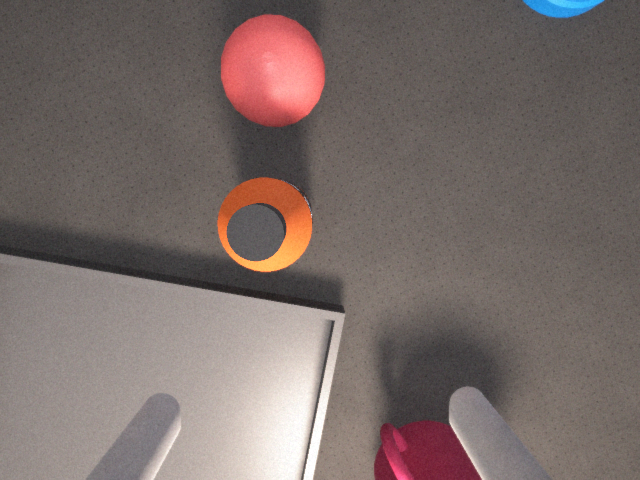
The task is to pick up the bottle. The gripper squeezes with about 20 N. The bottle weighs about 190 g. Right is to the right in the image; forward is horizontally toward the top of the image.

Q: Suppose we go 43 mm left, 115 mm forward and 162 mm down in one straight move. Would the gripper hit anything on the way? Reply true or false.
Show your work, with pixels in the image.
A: Path of the gripper's tip: [315, 412] to [249, 119]
Height above the table: 214 mm to 53 mm
Nothing is in the way.
Answer: false
